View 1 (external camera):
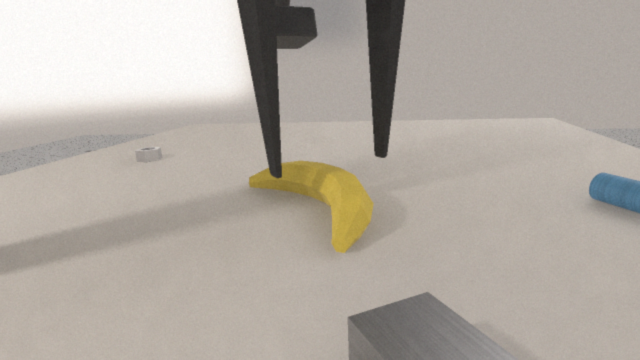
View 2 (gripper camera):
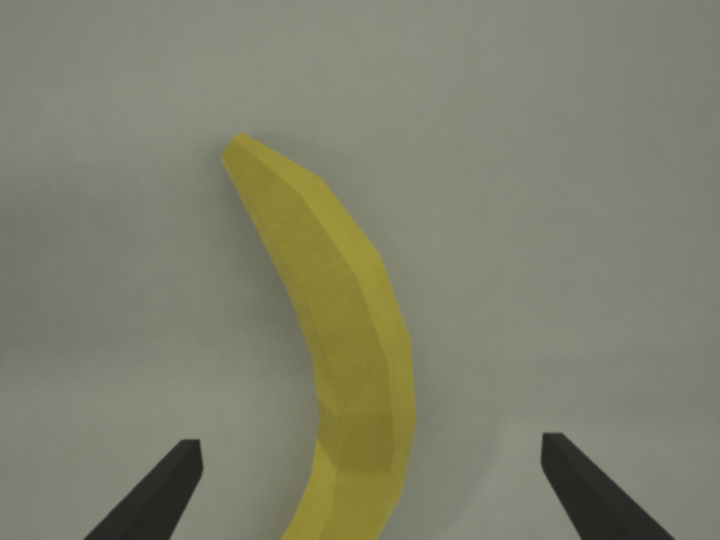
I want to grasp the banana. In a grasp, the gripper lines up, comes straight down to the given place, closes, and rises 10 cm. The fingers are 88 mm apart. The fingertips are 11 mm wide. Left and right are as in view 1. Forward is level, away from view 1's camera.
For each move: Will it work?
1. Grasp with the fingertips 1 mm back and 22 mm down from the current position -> Yes.
